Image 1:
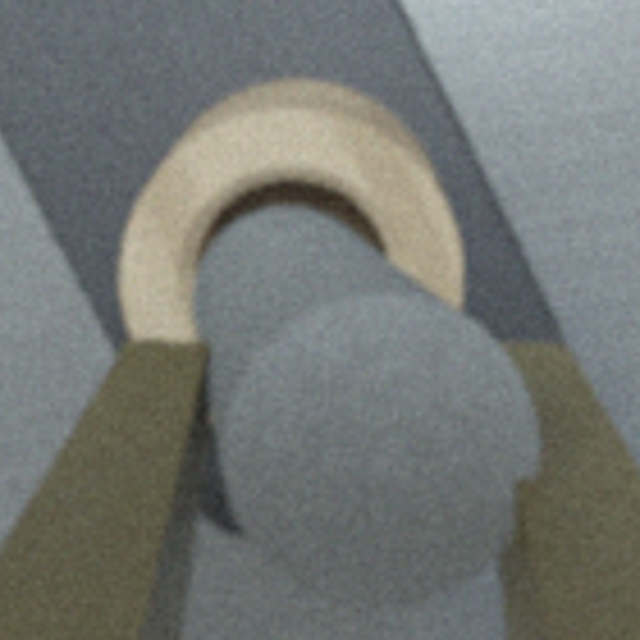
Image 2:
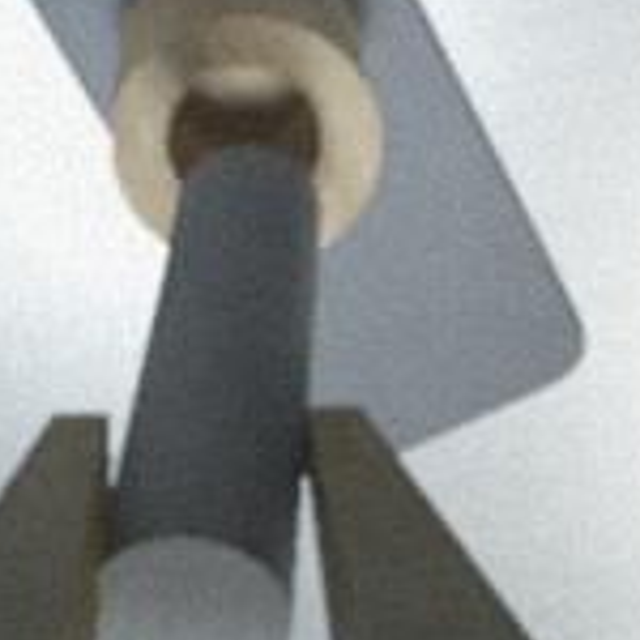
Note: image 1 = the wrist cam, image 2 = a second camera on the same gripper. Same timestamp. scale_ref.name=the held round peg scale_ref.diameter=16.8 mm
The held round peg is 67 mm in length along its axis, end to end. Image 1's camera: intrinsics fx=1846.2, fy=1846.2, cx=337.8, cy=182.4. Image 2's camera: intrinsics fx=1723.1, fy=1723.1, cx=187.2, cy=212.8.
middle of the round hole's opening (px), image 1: [292, 279]
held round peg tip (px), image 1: [286, 301]
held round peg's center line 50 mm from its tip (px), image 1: [346, 396]
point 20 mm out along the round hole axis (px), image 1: [286, 323]
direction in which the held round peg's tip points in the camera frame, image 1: [-0.10, -0.05, 0.99]
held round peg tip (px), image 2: [249, 211]
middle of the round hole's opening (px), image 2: [244, 147]
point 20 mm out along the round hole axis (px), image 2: [249, 214]
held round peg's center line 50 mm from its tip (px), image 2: [208, 484]
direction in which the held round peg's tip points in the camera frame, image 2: [0.10, -0.49, 0.87]
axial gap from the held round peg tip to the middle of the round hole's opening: 16.4 mm
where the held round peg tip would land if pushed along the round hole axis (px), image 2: [245, 156]
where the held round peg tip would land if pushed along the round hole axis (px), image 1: [291, 267]
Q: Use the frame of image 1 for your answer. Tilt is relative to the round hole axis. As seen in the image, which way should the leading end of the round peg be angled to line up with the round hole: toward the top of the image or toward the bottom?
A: top
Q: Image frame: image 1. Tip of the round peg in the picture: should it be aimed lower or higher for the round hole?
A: higher
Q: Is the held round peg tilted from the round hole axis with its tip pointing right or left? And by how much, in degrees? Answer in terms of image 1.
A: left, 6°
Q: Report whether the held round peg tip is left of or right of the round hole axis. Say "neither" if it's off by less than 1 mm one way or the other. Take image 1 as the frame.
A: neither
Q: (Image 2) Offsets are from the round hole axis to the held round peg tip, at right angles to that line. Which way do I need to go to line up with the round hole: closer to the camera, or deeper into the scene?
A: Closer to the camera.
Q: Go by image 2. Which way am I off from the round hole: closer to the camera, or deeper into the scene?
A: Deeper into the scene.
